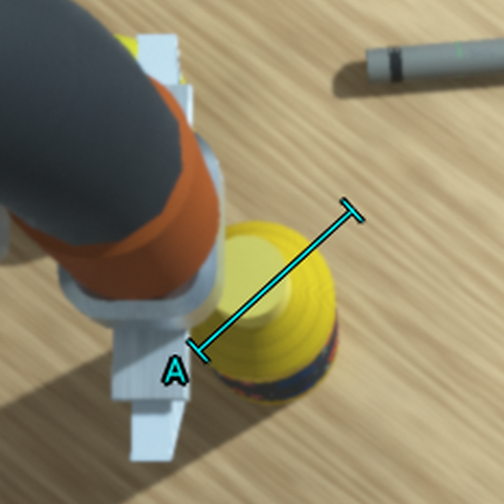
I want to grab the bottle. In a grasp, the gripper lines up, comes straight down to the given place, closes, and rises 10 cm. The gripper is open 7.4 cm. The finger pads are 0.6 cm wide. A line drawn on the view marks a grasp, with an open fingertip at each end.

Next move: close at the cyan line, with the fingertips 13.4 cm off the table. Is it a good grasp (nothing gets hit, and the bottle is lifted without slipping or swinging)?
Yes
